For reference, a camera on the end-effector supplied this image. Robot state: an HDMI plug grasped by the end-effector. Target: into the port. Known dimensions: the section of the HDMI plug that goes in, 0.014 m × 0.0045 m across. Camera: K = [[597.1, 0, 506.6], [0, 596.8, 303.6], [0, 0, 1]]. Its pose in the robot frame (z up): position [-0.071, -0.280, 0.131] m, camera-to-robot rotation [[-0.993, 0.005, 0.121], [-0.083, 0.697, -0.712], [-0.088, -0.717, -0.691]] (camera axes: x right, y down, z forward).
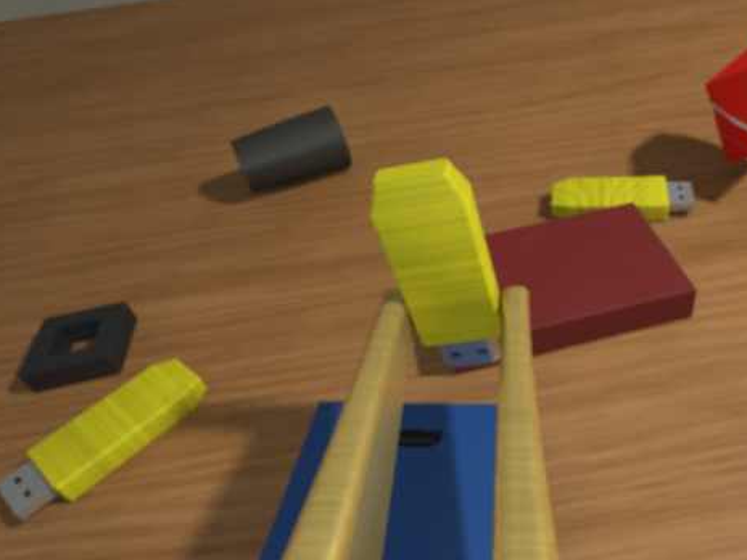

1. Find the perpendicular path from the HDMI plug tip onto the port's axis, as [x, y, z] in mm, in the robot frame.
[14.8, 14.1, 0.0]
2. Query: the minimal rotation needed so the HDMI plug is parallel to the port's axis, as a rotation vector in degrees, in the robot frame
[-2, -6, 0]
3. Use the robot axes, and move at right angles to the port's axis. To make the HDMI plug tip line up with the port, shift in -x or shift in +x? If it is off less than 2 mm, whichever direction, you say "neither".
+x
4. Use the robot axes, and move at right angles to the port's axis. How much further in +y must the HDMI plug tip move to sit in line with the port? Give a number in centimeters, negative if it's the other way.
+1.41
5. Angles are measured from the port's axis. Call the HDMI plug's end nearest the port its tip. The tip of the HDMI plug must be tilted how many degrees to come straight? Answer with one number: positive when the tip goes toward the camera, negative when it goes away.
-5°
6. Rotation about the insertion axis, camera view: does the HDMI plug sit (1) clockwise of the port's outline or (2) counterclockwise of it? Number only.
2
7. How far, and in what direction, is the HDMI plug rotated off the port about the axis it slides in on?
4 degrees counterclockwise
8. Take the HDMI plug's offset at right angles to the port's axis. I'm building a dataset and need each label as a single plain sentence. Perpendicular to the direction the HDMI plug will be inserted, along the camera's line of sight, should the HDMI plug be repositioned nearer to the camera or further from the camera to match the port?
It should be repositioned nearer to the camera.
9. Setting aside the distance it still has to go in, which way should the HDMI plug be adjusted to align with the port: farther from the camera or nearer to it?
Nearer
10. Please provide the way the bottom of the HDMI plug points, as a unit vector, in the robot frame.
[-0.11, 0.04, -0.99]
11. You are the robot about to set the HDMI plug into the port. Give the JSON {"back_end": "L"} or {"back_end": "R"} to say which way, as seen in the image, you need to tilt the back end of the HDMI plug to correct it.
{"back_end": "R"}
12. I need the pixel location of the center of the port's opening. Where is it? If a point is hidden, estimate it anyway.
(411, 438)
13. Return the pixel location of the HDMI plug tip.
(474, 358)
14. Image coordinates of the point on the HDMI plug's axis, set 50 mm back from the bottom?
(410, 171)
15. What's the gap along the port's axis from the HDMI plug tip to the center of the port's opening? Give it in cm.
1.24 cm
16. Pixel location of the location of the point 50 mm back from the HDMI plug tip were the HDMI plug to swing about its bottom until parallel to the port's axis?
(438, 175)
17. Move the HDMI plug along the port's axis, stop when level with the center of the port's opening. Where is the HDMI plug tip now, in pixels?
(480, 391)
